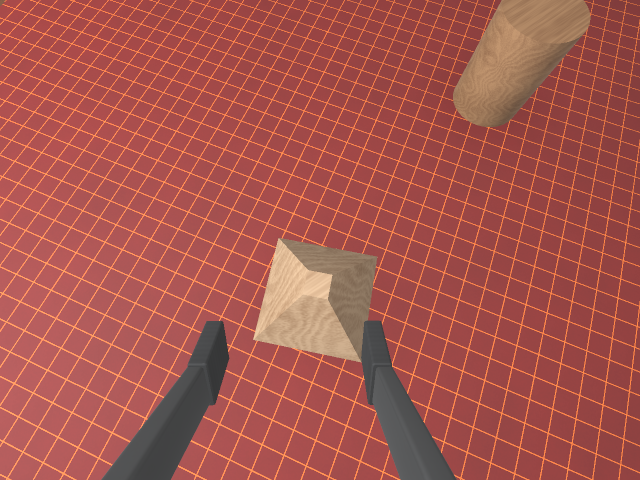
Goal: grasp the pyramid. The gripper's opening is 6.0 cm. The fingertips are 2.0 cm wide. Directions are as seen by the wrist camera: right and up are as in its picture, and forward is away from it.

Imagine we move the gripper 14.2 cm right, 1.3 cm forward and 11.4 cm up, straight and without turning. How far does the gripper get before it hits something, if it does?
About 3.1 cm
